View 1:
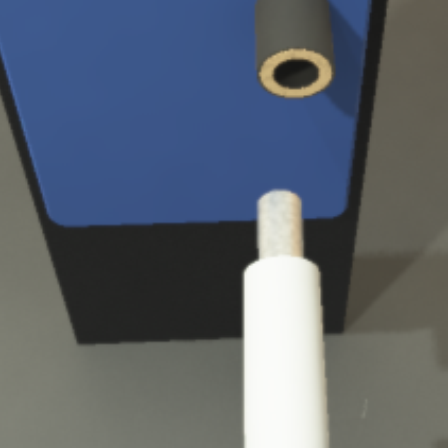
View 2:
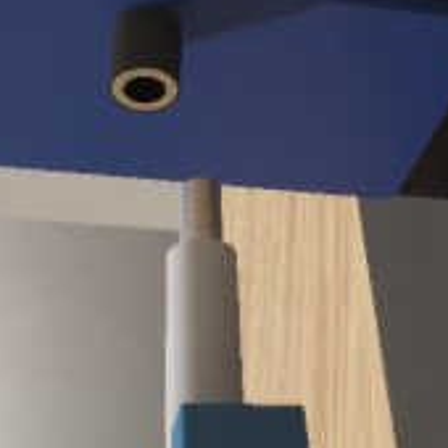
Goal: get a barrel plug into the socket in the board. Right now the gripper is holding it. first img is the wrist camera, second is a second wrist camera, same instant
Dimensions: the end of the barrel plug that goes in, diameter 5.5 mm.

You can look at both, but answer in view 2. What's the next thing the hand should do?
Shift the barrel plug 8 mm left and 4 mm towards the camera. Then push it straight in.
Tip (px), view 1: [279, 197]
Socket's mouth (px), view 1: [296, 73]
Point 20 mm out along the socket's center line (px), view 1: [304, 203]
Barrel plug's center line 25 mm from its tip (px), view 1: [285, 387]
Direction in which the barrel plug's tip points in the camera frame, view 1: [-0.06, -0.76, 0.65]
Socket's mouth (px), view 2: [144, 89]
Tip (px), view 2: [200, 183]
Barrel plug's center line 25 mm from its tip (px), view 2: [204, 361]
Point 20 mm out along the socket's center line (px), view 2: [139, 210]
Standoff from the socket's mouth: 13 mm
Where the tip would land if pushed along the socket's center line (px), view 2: [200, 106]
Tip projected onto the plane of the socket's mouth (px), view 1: [275, 115]
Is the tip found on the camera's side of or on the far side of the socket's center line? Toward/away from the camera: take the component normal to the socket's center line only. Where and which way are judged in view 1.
Far side
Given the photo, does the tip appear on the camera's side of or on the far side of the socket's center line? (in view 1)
Far side
